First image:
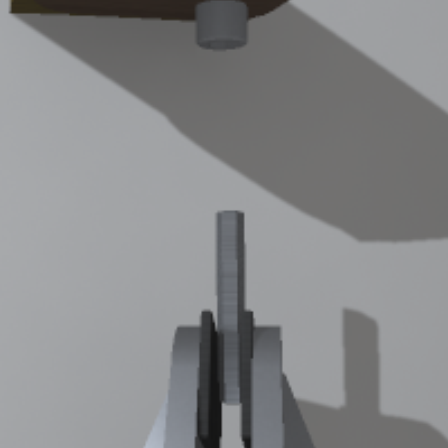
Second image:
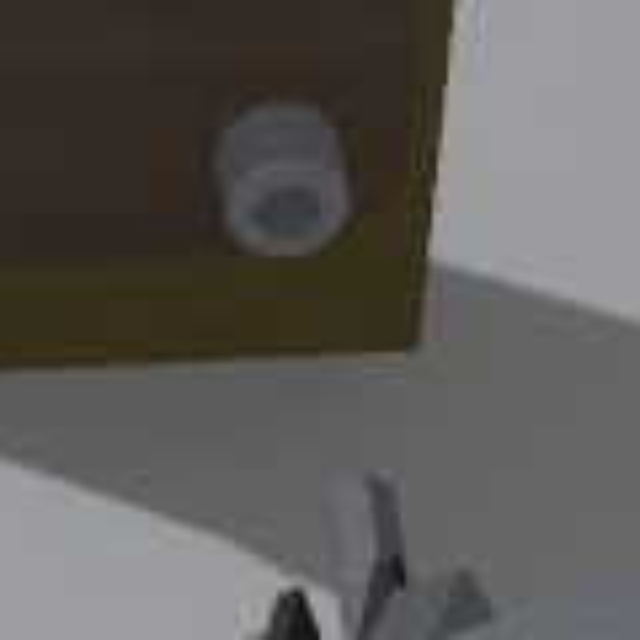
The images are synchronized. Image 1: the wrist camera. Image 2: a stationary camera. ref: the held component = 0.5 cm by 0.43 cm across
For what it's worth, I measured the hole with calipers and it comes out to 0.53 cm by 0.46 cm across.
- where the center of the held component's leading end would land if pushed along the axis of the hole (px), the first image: [225, 46]
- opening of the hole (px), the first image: [222, 44]
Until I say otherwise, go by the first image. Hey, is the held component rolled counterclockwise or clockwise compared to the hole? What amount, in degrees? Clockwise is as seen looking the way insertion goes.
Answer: counterclockwise, 24 degrees
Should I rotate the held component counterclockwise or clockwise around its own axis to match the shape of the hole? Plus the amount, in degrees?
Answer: clockwise, 24 degrees
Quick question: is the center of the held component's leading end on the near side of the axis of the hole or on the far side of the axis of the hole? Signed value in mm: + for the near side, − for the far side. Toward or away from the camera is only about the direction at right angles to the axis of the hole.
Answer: -1.0
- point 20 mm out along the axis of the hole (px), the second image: [327, 398]
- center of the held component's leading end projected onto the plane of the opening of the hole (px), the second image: [301, 219]
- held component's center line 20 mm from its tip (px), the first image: [231, 326]
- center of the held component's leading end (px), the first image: [230, 211]
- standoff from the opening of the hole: 29.1 mm
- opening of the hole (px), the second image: [288, 212]
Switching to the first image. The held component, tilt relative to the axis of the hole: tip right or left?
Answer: right
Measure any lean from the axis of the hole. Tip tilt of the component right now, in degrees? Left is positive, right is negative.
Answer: -2°
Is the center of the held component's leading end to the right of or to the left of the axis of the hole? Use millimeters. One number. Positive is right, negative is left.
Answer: 0.6
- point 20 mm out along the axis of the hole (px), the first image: [224, 158]
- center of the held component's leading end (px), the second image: [358, 496]
